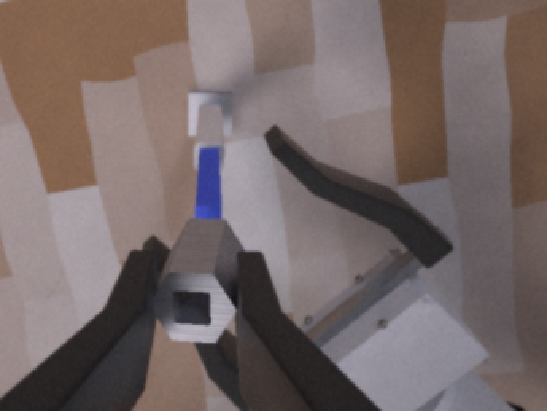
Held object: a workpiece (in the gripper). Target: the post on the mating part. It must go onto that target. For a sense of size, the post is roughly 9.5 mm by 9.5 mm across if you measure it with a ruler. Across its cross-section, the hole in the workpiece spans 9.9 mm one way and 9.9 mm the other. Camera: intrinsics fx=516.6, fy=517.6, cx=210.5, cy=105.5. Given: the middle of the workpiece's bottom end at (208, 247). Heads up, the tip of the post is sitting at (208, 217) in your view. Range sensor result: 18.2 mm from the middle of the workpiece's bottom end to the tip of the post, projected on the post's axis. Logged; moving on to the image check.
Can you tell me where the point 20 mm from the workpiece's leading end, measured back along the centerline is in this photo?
(198, 282)
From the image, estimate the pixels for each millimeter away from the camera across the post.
2.6
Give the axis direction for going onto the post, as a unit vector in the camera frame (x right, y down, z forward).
[0.00, -0.23, 0.97]
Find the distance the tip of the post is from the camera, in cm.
18.7 cm
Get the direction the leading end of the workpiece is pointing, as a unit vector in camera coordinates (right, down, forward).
[0.13, -0.24, 0.96]
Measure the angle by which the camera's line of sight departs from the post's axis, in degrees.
25.7°
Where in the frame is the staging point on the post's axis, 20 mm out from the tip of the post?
(207, 246)
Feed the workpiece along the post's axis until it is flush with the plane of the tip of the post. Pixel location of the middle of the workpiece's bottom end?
(208, 221)
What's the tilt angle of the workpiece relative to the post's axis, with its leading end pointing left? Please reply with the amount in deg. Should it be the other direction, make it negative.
-7.3
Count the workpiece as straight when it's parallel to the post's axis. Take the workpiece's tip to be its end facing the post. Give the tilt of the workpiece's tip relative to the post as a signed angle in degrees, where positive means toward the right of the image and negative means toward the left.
+7.3°
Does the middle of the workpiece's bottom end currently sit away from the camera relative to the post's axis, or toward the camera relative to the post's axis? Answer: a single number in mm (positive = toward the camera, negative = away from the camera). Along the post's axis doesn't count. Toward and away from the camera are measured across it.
-1
